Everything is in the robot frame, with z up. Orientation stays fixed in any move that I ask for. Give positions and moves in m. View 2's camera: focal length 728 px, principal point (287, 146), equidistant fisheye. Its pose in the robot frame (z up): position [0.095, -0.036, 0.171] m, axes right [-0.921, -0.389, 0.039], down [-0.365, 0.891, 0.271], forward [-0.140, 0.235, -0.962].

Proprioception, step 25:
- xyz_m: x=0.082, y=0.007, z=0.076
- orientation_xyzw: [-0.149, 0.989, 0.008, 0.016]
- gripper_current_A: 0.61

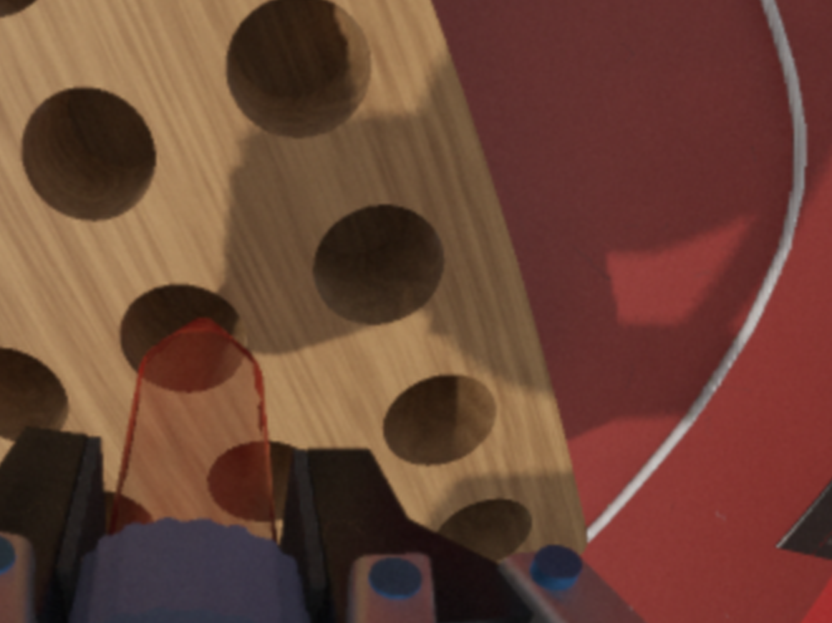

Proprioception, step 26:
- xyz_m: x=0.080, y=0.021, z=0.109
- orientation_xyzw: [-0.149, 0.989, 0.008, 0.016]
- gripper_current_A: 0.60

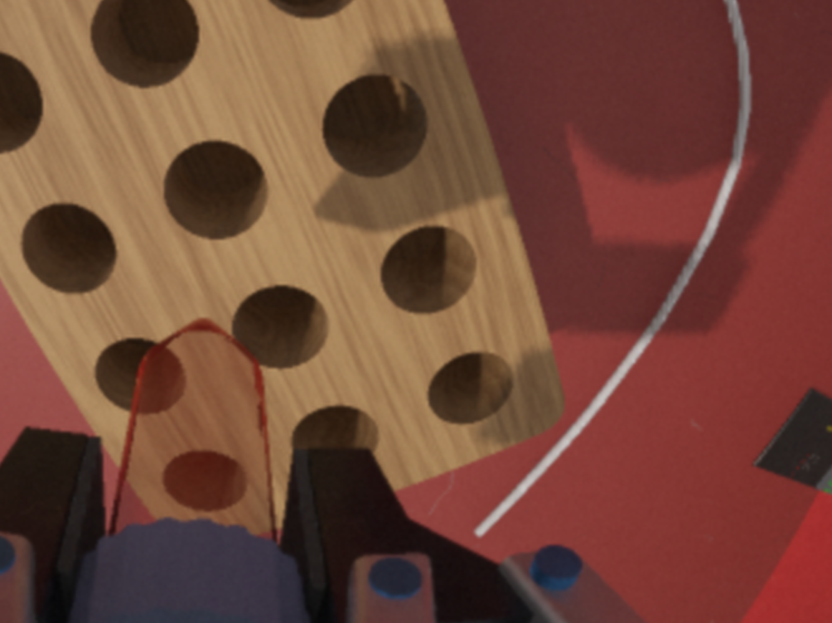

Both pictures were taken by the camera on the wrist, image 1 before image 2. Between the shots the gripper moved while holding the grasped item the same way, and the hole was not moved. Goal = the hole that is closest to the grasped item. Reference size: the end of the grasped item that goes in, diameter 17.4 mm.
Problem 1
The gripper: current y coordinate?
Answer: 0.021 m
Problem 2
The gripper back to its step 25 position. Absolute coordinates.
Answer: x=0.082, y=0.007, z=0.076
